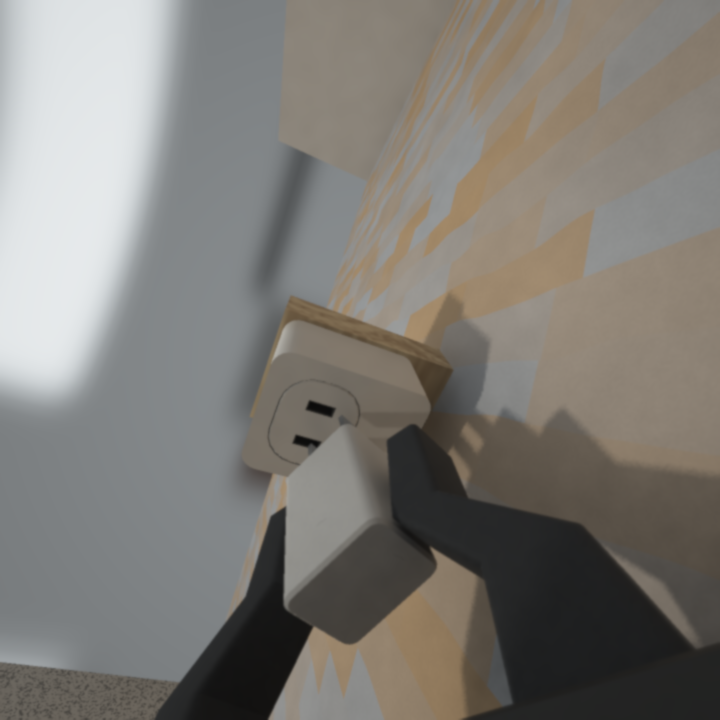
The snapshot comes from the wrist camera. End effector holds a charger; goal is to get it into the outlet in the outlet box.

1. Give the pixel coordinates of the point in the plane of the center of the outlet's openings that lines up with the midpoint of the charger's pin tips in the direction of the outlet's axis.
(331, 431)
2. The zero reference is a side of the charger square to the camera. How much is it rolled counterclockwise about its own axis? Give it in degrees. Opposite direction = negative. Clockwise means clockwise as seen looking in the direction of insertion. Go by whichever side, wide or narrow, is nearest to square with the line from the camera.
34
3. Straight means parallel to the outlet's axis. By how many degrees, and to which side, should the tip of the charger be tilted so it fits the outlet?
5° to the right
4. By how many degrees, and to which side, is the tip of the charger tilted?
5° to the left
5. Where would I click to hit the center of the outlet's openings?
(313, 426)
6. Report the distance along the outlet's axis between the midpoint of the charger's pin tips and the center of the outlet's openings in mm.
2.5 mm
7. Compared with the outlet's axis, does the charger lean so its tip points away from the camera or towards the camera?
away
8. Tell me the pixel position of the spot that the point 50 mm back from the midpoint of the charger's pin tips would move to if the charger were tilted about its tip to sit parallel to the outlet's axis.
(332, 600)
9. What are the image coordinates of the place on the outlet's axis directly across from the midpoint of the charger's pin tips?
(313, 430)
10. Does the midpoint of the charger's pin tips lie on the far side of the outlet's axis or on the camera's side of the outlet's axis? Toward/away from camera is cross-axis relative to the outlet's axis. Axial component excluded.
far side
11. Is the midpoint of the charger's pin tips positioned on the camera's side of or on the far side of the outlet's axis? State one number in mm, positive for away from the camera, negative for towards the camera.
1.9
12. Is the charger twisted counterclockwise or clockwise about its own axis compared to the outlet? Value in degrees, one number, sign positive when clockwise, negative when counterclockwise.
26
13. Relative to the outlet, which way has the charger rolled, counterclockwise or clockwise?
clockwise
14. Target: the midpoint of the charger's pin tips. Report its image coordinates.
(331, 436)
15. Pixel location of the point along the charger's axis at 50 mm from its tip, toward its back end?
(360, 569)
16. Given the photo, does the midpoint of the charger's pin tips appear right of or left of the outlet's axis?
right
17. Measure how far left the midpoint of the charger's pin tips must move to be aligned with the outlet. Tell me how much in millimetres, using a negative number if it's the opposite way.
5.5
